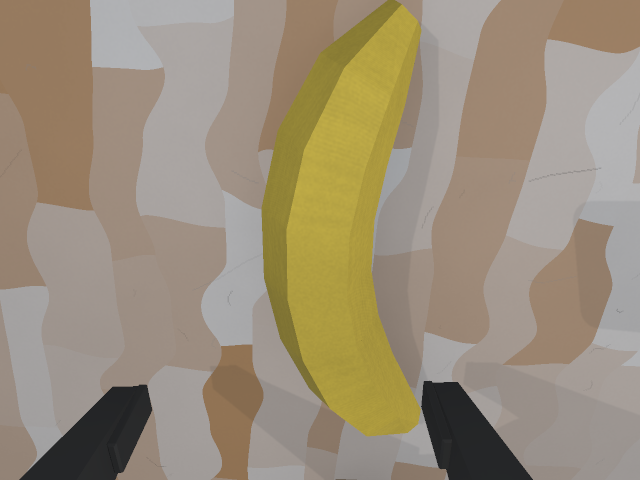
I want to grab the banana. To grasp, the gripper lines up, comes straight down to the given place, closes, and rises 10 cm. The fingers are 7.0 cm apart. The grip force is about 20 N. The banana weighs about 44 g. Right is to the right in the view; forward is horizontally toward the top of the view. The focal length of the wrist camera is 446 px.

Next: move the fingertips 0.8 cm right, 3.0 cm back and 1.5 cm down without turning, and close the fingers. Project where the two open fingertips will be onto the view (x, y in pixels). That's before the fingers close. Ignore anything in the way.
(207, 437) and (430, 435)

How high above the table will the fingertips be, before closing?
0.8 cm

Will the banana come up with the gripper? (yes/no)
no
